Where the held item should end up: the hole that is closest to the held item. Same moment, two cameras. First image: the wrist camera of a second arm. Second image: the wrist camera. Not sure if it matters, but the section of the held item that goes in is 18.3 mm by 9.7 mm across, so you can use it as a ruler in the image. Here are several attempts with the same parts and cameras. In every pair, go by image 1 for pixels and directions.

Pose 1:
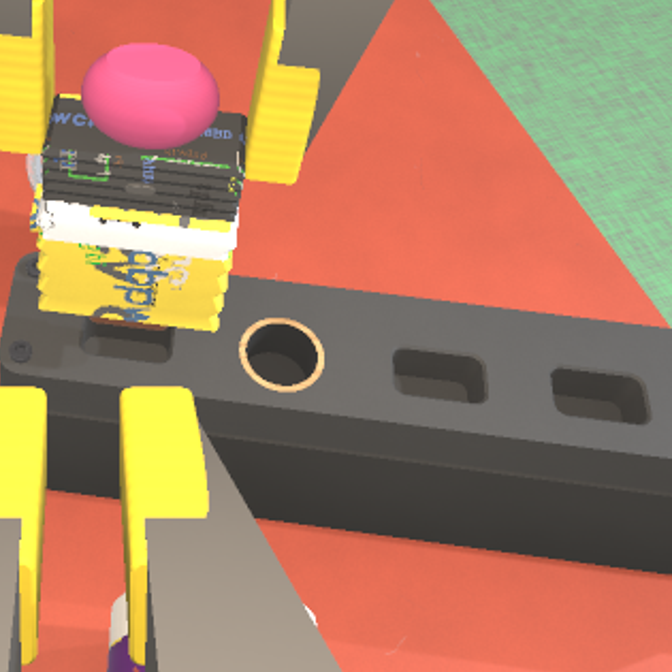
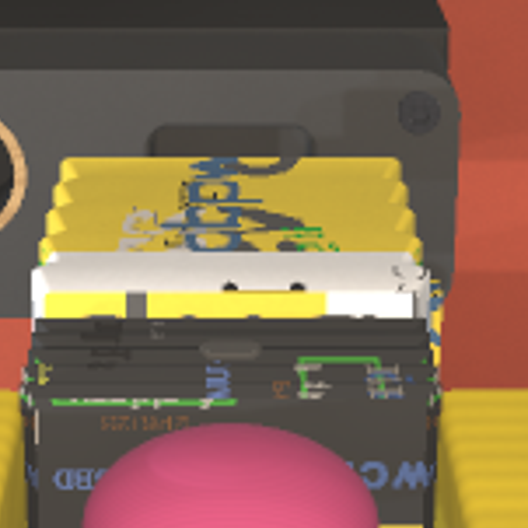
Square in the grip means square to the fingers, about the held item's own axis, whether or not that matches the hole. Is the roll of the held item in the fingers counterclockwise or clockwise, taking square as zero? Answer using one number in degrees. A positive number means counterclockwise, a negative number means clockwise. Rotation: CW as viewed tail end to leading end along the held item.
0.0

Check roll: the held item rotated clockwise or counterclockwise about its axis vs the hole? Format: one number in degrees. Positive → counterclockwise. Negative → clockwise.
0.0

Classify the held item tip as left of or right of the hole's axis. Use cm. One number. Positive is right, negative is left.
0.0

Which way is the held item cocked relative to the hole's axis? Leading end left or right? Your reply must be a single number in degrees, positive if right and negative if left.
0.0

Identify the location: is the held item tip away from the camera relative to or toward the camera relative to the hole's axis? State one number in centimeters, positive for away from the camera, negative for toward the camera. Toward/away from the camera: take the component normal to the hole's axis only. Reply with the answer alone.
0.0
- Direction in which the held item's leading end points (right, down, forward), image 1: [-0.02, 0.62, 0.79]

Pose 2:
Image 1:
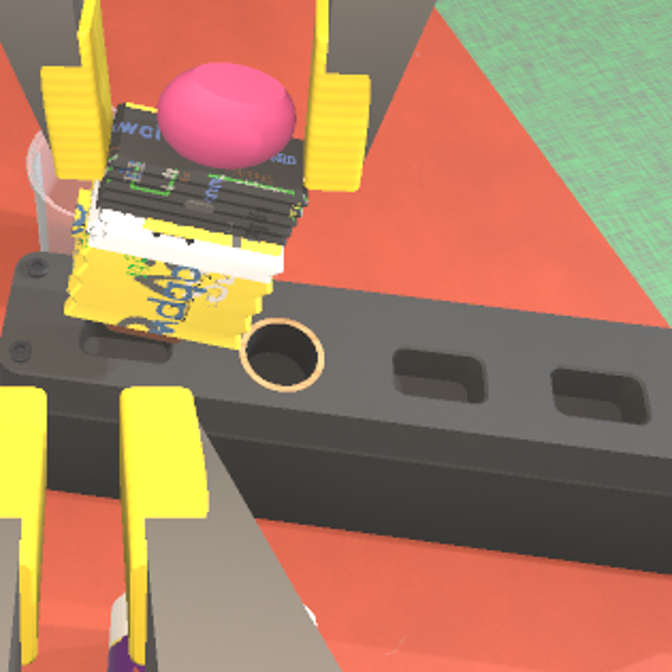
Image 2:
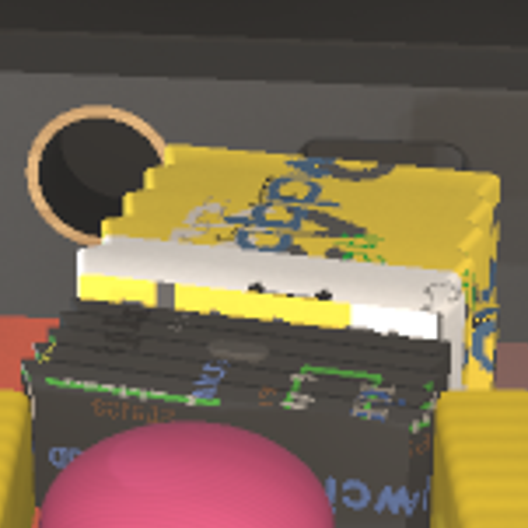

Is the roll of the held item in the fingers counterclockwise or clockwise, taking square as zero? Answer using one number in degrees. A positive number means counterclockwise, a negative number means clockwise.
0.1

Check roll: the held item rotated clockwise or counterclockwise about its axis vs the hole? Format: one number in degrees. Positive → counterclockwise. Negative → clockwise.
0.0

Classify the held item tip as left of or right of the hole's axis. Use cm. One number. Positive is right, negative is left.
0.4

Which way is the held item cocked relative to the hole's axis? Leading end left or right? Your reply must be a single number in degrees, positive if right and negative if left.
-8.1

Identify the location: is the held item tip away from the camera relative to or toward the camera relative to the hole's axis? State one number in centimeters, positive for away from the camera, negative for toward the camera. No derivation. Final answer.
-0.2
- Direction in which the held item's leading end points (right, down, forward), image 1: [-0.16, 0.60, 0.79]
